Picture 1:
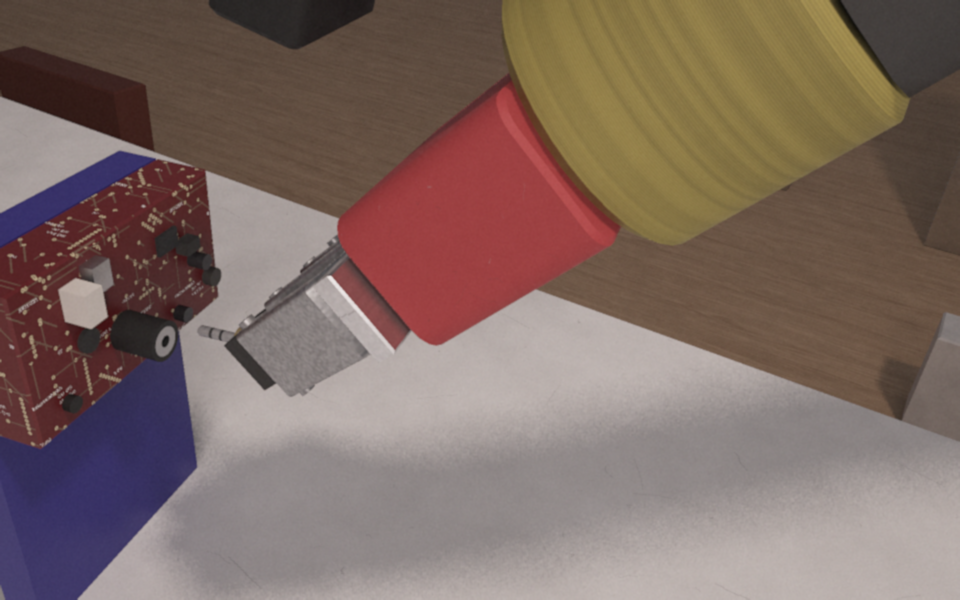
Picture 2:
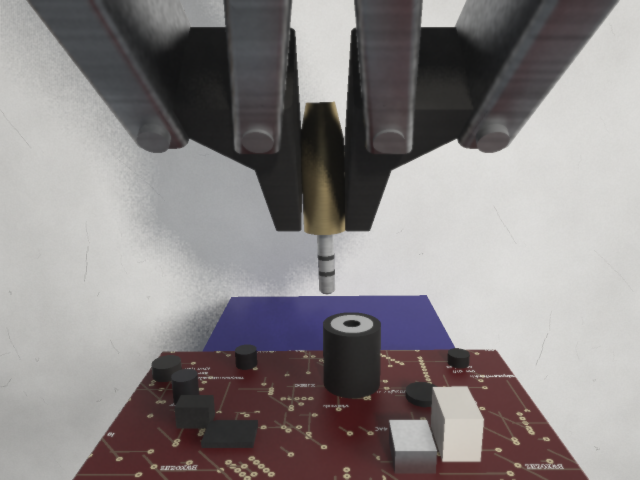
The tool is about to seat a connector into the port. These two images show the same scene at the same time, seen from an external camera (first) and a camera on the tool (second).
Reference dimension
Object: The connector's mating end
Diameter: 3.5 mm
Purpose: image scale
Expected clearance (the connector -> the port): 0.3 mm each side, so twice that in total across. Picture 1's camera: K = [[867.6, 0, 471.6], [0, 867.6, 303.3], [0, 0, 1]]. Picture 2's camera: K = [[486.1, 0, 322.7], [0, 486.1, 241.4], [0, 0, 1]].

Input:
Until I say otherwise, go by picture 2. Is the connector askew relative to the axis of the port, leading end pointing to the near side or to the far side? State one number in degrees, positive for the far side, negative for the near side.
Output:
1

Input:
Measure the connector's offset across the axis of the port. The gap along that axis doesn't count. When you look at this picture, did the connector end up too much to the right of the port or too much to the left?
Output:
left

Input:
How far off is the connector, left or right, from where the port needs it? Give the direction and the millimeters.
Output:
5.4 mm left

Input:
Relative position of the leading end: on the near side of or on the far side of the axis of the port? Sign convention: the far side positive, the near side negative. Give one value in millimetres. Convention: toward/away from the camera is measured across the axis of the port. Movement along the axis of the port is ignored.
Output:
-3.5

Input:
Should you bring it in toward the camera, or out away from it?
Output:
Out away from it
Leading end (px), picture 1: [199, 330]
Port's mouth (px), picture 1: [165, 341]
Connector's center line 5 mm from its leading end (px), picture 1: [214, 333]
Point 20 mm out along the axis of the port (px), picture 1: [221, 357]
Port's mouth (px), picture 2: [351, 323]
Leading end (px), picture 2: [327, 292]
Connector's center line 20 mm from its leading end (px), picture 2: [324, 201]
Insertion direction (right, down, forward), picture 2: [0.01, 0.97, 0.25]
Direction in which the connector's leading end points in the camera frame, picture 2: [0.04, 0.96, 0.28]
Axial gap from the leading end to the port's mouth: 9.0 mm
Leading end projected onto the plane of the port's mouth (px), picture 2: [327, 330]
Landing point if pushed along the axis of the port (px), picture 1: [174, 323]

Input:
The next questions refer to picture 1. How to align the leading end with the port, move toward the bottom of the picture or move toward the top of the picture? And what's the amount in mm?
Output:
Down, 6.2 mm

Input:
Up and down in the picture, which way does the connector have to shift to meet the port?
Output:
Down

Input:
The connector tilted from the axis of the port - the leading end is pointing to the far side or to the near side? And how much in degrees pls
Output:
0 deg
